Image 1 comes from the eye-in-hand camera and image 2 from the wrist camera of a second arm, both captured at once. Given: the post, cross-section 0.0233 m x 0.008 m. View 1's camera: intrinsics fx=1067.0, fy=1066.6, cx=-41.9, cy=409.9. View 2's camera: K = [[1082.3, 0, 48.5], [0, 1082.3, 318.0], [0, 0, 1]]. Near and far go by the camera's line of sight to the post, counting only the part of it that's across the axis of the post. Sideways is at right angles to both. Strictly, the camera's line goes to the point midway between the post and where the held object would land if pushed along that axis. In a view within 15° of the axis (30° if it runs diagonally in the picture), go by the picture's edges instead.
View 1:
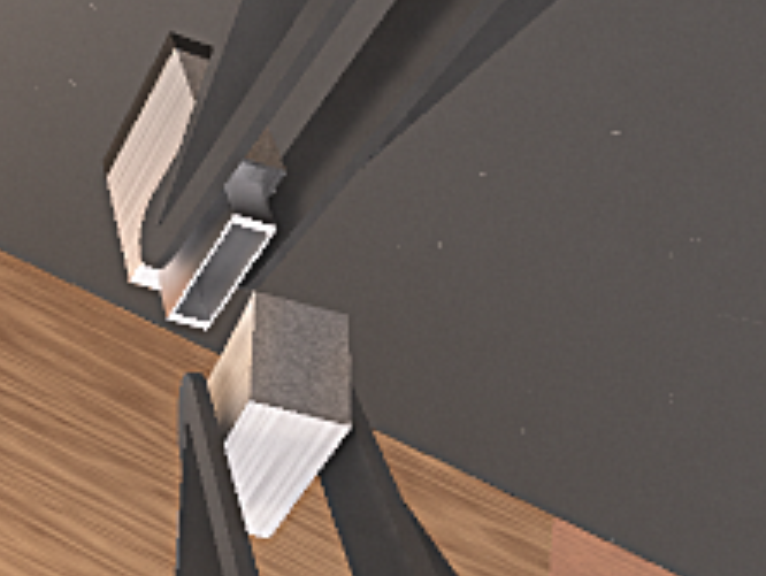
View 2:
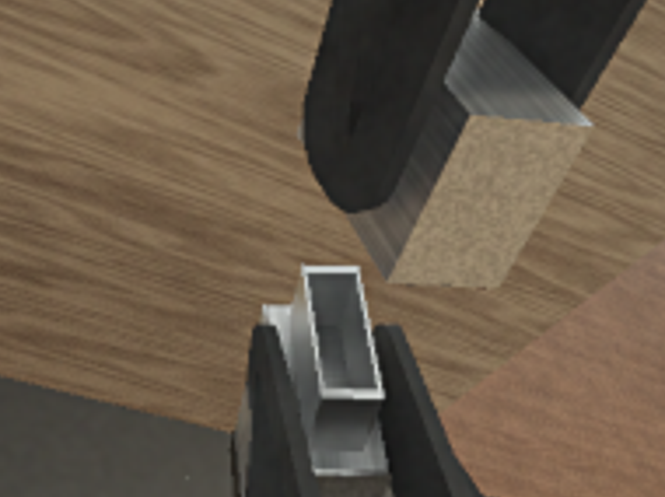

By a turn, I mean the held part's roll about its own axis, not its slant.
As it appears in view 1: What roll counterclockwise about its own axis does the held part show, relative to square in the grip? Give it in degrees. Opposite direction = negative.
-10.2

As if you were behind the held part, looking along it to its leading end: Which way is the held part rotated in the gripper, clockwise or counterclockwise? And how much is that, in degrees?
Clockwise, 10.2°

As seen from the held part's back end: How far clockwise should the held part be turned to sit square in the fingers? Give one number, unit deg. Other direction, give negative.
-10.2
